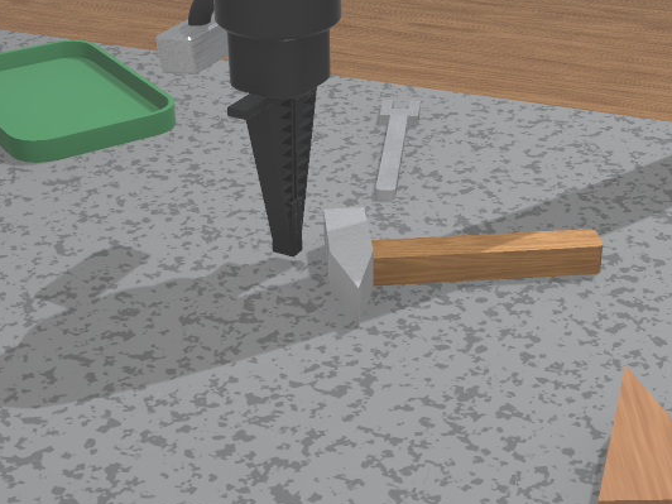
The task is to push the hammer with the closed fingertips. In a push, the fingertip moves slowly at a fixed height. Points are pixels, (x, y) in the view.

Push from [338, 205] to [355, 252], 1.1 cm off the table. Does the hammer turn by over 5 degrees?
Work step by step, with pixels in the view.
In the view, it goes mostly down.
The center of mass is at [361, 256].
The push's line passes through the center of mass.
Pushing down, through the center of mass, slides it with almost no turn.
Answer: No.
